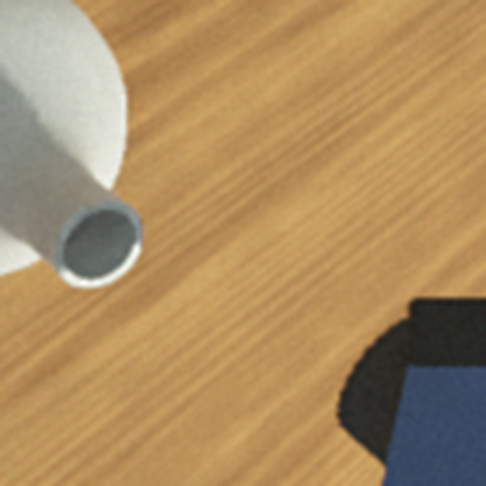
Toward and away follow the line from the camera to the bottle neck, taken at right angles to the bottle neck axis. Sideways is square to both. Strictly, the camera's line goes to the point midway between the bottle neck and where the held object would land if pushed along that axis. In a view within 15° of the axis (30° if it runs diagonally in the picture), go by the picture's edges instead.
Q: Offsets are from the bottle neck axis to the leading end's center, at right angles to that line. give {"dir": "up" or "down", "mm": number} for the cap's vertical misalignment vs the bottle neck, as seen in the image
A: {"dir": "up", "mm": 13.0}

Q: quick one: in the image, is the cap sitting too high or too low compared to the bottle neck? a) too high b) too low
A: a

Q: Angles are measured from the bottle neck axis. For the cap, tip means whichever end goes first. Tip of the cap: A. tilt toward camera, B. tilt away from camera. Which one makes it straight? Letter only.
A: B

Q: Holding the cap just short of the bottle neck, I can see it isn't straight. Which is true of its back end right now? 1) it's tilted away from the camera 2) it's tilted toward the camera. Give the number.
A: 1

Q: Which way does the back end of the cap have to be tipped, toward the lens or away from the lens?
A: Toward the lens

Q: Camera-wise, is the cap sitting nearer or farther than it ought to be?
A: farther
